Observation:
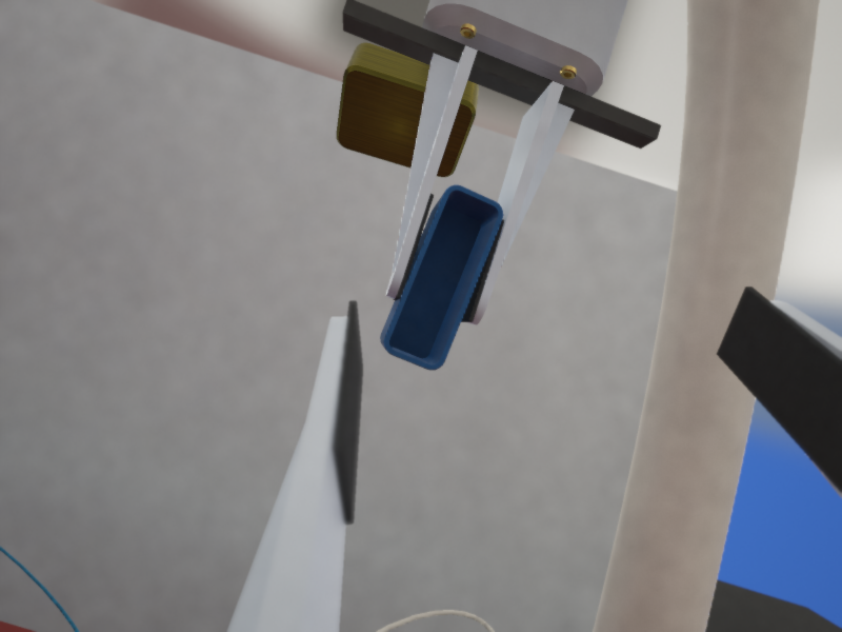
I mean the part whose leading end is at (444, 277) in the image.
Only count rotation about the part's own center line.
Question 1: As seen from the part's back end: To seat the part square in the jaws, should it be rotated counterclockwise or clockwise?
Clockwise
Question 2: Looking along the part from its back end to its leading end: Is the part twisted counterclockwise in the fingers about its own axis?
Yes
